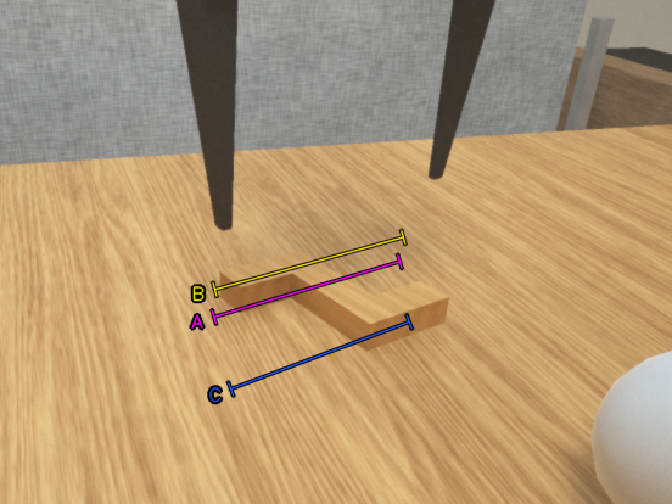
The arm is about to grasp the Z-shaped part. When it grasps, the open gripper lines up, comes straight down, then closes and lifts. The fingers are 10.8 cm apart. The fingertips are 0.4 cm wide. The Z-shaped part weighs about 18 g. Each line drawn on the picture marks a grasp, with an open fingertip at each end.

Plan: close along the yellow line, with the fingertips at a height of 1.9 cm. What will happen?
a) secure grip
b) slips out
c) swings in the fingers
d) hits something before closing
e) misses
e
